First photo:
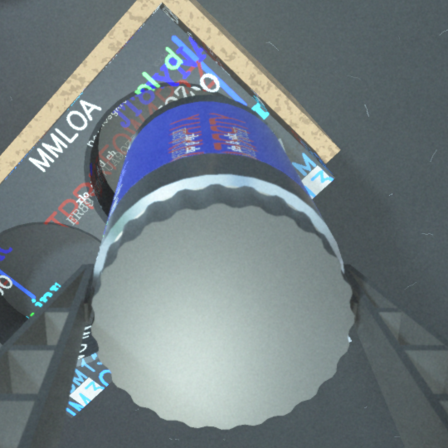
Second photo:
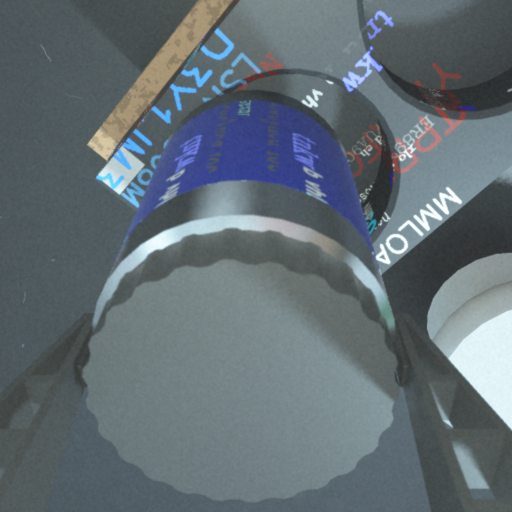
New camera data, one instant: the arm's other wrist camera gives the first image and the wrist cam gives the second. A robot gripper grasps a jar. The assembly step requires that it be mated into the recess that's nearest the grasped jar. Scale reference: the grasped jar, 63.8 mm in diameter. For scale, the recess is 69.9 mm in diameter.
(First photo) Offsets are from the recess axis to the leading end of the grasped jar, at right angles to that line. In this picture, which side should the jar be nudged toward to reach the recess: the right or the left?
It should be nudged toward the left.
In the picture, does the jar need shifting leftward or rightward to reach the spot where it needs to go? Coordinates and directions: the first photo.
It needs shifting leftward.
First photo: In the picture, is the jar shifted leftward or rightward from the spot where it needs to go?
It's shifted rightward.
